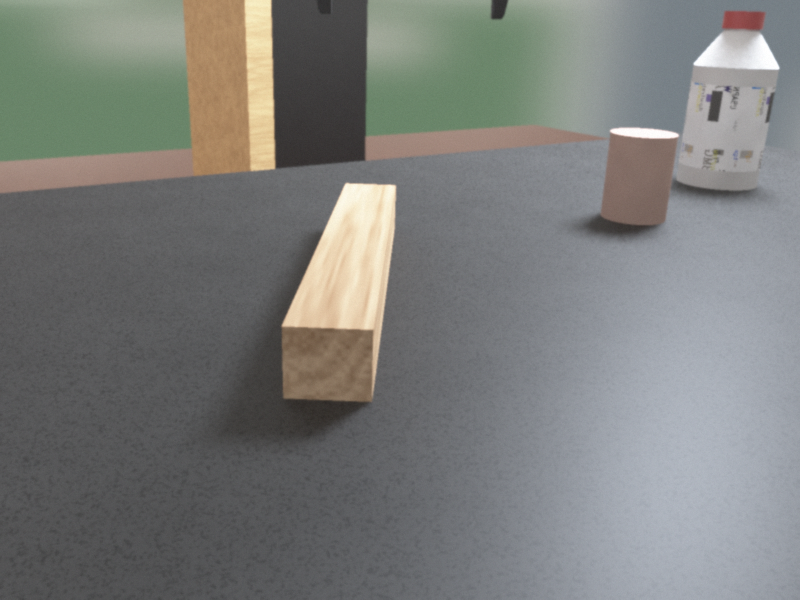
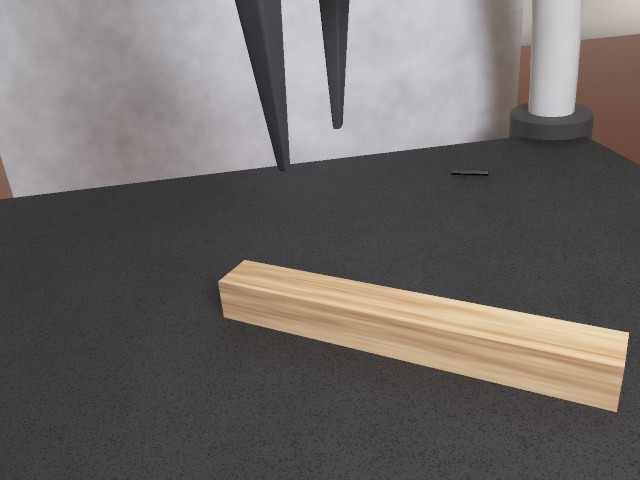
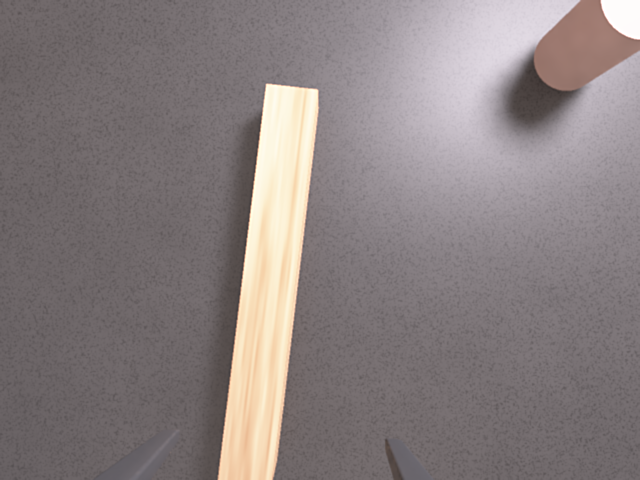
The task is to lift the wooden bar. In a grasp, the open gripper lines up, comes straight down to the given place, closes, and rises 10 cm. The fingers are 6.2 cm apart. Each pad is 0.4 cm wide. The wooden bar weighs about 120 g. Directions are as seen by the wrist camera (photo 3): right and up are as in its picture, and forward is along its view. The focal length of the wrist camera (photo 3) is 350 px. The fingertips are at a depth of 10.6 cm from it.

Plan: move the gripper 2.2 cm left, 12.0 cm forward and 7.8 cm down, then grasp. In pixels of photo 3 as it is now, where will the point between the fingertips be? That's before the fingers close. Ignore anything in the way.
(268, 454)

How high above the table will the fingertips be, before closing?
0.3 cm

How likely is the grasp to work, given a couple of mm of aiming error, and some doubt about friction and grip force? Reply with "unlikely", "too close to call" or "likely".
likely

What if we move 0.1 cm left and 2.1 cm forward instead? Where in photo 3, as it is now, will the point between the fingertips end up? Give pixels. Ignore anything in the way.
(284, 406)

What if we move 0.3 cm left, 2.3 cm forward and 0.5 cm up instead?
(279, 390)

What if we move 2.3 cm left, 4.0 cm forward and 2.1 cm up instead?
(236, 333)

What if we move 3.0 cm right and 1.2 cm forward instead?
(376, 419)
